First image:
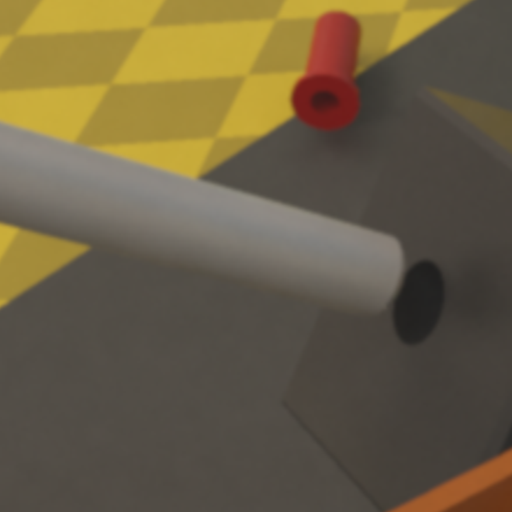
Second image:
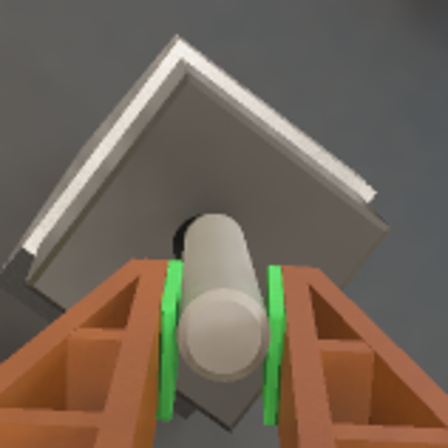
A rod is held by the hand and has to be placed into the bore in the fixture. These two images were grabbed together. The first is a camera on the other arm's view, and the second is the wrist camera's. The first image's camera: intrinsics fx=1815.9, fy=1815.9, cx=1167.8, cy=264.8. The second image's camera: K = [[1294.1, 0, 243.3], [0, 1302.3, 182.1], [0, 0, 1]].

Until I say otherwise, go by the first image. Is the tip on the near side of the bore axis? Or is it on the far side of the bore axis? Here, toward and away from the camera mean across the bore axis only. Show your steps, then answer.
The first image: tip at [386, 278], bore at [418, 302]
The second image: tip at [214, 242], bore at [203, 245]
Let g be the gap along the axis, d the offset away from the first image's camera, and s the offset downward in the first image
s ≈ -2.0 mm
In the first image it looks 3.9 mm out along the axis: 0.85 g + 0.53 d = 3.9
In the second image it looks 1.8 mm across the axis (right is positive): -0.86 d - 0.52 s = 1.8
Solving: g = 5.1 mm, d = -0.9 mm
Answer: near side
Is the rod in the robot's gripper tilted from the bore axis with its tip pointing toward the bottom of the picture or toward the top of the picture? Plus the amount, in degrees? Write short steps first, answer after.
Tip at [386, 278]
30 mm back along its center line: [116, 204]
If it were straight, that would be at [119, 226]
The difference has a component of 20.7 px toward the top of the picture
At about 9.74 px/mm, that's 20.7 / 9.74 = 2.1 mm
Its tail end leans asin(2.1 / 30) = 4° that way, so its tip points toward the bottom of the picture
Answer: 4° down
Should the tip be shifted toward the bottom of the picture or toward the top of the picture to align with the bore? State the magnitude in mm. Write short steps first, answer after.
Tip at [386, 278], bore at [418, 302]
Gap along the axis ≈ 5.2 mm
Pushed straight in, it lands at [426, 286]
Its miss has a component of 16.9 px toward the top of the picture
Scale that way ≈ 8.49 px/mm
Offset = 16.9 / 8.49 = 2.0 mm
Answer: 2.0 mm down
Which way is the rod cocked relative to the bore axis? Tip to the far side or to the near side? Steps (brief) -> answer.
If it were straight, the rod would be seen about 59° from end-on
It's seen about 63° from end-on
Its tail end leans 63 - 59 = 4° to the far side, so its tip points to the near side
Answer: near side
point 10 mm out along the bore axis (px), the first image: [339, 287]
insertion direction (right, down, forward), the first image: [0.57, 0.19, 0.80]
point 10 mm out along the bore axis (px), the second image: [206, 259]
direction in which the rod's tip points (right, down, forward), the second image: [-0.04, -0.08, 1.00]
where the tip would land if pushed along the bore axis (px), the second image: [212, 236]
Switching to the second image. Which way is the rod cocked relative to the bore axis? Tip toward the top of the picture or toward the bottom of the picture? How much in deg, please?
5° down
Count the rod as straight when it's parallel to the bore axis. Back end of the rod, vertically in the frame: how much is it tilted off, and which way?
5°, up
